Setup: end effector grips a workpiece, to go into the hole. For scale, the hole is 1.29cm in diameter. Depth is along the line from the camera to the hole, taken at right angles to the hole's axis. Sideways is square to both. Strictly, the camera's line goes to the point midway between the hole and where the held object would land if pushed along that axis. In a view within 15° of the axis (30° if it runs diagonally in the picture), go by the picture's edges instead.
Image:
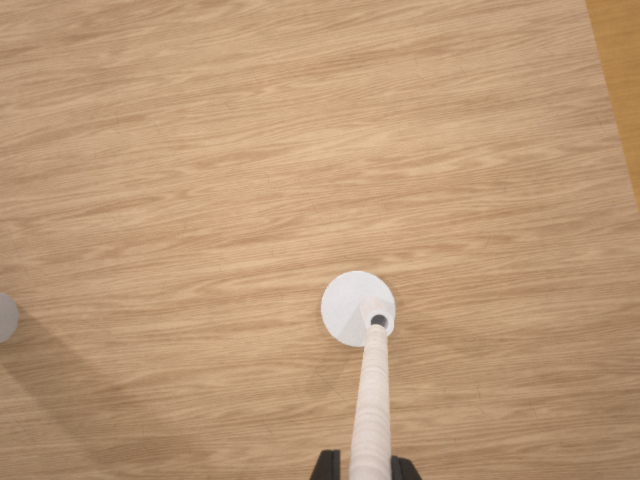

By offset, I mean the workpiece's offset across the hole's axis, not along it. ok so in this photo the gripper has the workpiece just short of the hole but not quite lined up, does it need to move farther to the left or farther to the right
farther to the right
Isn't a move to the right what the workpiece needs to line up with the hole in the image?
Yes
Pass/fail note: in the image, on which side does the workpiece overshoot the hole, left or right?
Left
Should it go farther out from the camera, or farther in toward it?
Farther out from the camera, 6 mm.
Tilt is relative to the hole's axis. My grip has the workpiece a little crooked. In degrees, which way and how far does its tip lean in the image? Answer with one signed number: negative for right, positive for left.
-12°
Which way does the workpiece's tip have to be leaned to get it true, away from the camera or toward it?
Away
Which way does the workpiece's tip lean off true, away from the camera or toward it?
Toward
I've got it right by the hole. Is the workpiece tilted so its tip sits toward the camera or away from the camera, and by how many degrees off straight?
Tip toward the camera, 4°
